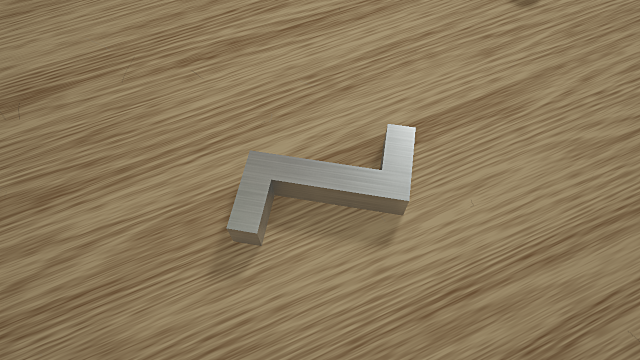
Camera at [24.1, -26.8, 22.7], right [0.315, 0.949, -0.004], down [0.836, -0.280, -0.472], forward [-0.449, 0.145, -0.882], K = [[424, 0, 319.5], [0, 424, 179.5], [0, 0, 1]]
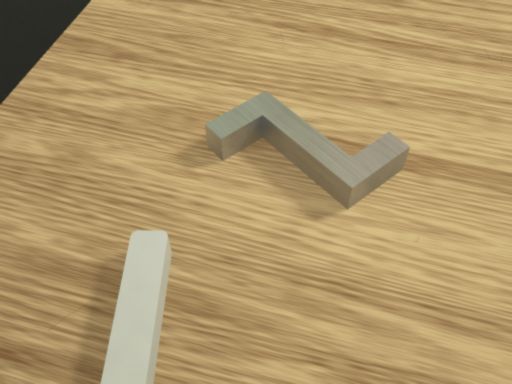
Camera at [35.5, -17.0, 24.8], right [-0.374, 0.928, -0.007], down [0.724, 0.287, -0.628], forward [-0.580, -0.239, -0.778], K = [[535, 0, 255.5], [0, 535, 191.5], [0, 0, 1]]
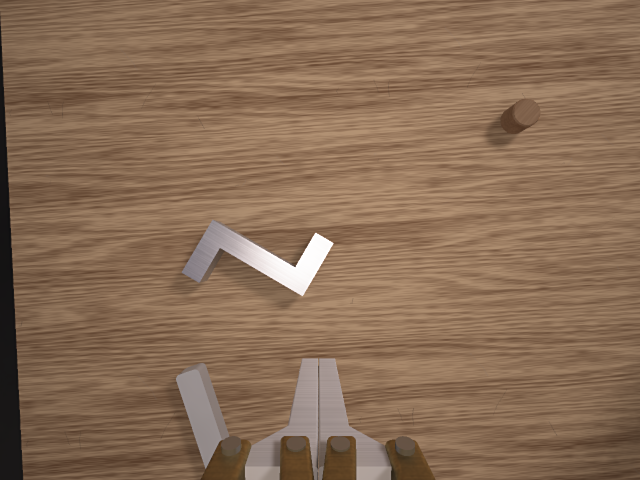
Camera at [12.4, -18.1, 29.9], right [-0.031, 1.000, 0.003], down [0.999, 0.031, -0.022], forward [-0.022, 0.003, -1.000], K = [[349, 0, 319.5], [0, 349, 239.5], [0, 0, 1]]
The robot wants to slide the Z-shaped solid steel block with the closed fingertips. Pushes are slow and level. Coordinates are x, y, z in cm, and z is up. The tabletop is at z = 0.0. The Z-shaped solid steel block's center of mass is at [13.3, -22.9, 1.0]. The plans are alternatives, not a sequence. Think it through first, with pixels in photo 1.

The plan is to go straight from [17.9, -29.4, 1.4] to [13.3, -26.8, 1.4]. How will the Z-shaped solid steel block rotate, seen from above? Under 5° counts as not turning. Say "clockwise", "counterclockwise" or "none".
Center of mass: [326, 183]
Path: [233, 292] to [259, 198]
Looking along the push, its line passes 3.5 cm left of the center of mass.
Pushing on the left turns it clockwise.
Answer: clockwise

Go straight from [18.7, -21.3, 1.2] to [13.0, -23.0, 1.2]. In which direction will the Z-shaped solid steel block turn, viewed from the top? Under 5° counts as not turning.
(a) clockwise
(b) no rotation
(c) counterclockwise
Center of mass: [326, 183]
Path: [389, 259] to [324, 176]
Looking along the push, its line passes 0.1 cm right of the center of mass.
The fingertip meets that side 44° from head-on, so it slides along it, and the force ends up right of the center of mass.
That turns it counterclockwise.
Answer: c

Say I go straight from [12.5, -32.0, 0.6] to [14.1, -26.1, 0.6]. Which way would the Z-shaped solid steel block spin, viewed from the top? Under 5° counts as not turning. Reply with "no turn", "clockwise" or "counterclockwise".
Center of mass: [326, 183]
Path: [169, 218] to [278, 212]
Looking along the push, its line passes 1.5 cm right of the center of mass.
Pushing on the right turns it counterclockwise.
Answer: counterclockwise

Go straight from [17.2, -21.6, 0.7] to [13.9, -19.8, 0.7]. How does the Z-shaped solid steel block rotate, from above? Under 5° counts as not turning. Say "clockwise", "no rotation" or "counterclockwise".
Center of mass: [326, 183]
Path: [371, 238] to [379, 178]
Looking along the push, its line passes 3.0 cm right of the center of mass.
Pushing on the right turns it counterclockwise.
Answer: counterclockwise

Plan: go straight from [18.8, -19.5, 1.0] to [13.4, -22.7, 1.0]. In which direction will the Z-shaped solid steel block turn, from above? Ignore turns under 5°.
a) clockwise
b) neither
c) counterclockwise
Center of mass: [326, 183]
Path: [419, 251] to [329, 183]
Looking along the push, its line passes 0.1 cm right of the center of mass.
The fingertip meets that side 59° from head-on, so it slides along it, and the force ends up right of the center of mass.
That turns it counterclockwise.
Answer: c
